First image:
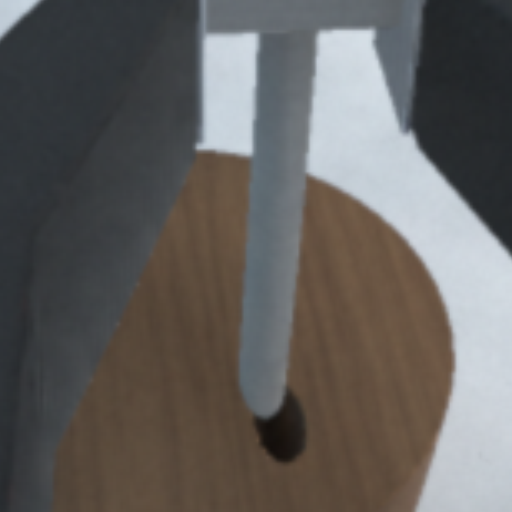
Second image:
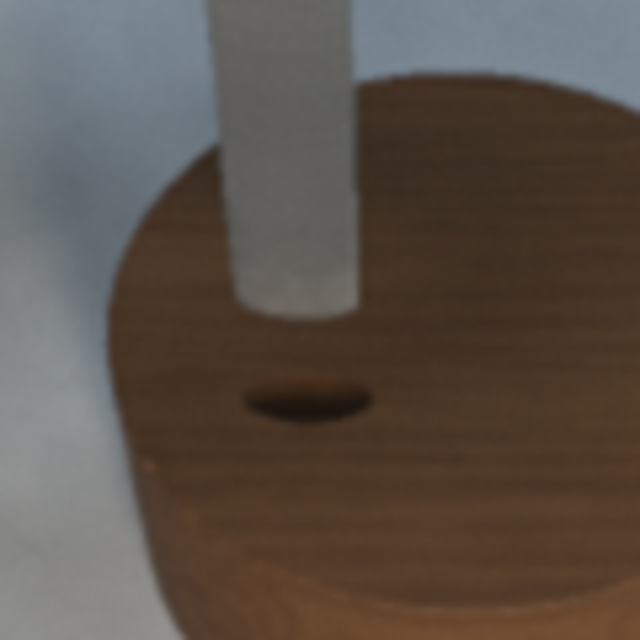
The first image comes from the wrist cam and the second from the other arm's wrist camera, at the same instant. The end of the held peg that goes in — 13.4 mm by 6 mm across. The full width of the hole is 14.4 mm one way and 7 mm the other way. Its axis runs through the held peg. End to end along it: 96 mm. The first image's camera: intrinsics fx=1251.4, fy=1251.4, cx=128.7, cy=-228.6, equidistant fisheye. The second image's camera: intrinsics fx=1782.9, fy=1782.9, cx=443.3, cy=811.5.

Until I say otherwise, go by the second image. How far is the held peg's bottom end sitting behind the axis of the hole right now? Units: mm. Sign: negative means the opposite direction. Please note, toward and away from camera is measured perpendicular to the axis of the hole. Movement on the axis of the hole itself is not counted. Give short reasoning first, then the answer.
The second image: tip at (296, 301), hole at (307, 397)
The first image: tip at (261, 380), hole at (279, 420)
Let g be the gap along the axis, d the offset away from the second image's camera, and s the offset to the right in the second image
s ≈ -0.4 mm
In the second image it looks 10.2 mm out along the axis: 0.65 g + 0.76 d = 10.2
In the first image it looks 5.2 mm out along the axis: 0.56 g - 0.29 d + 0.77 s = 5.2
Solving: g = 11.6 mm, d = 3.5 mm
So: 3.5
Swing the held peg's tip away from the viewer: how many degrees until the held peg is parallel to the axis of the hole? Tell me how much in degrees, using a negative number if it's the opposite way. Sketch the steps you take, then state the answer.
If it were straight, the held peg would be seen about 44° from end-on
It's seen about 44° from end-on
Its top leans 44 - 44 = 0°
So: 0
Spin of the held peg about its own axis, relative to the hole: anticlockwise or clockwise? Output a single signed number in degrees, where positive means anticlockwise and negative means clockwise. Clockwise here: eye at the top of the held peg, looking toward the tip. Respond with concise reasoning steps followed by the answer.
Across its tip, its midline runs from (244, 297) to (349, 305)
Matched to the hole, that would run from (244, 300) to (349, 303)
So it's rolled about 4° clockwise
So: -4
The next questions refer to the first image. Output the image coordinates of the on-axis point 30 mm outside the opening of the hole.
(296, 288)
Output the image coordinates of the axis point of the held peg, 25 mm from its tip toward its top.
(271, 260)
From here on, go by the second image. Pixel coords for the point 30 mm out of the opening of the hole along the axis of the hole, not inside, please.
(292, 194)
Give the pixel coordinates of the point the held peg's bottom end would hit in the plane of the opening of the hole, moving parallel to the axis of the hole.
(302, 374)
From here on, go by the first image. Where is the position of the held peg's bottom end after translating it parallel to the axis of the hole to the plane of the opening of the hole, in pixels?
(256, 427)
